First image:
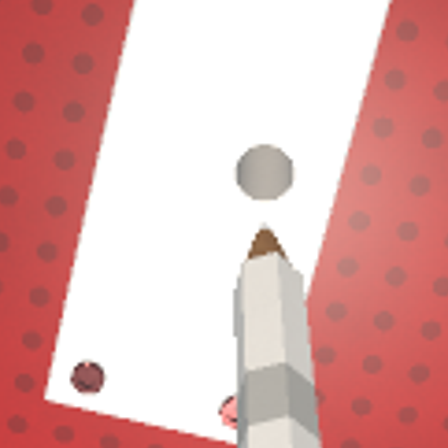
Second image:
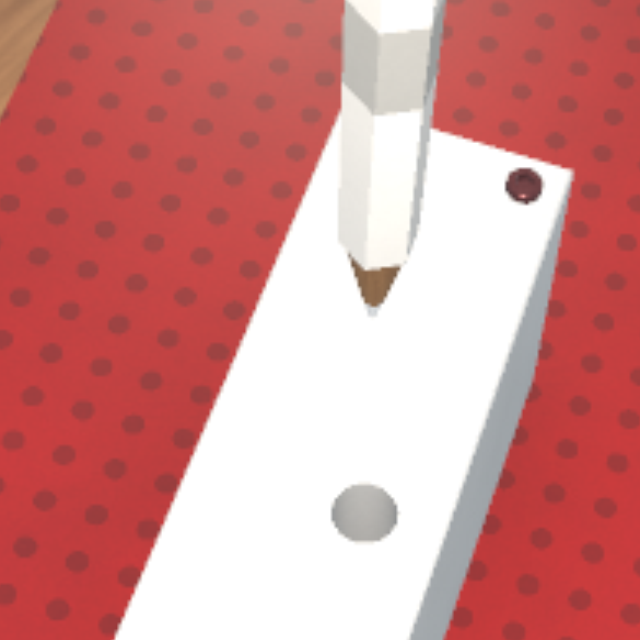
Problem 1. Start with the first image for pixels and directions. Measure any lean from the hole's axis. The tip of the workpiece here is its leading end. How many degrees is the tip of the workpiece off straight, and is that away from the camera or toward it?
6°, toward the camera

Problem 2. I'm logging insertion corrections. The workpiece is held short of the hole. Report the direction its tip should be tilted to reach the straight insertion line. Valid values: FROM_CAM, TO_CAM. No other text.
FROM_CAM

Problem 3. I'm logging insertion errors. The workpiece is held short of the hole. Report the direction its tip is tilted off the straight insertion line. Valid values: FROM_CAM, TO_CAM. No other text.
TO_CAM

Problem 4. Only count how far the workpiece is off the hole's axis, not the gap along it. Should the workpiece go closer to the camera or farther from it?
Farther

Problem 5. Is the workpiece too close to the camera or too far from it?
Too close

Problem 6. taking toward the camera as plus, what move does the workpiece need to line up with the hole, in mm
-4.8 mm

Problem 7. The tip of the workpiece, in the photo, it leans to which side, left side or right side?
left

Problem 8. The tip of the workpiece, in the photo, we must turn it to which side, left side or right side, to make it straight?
right
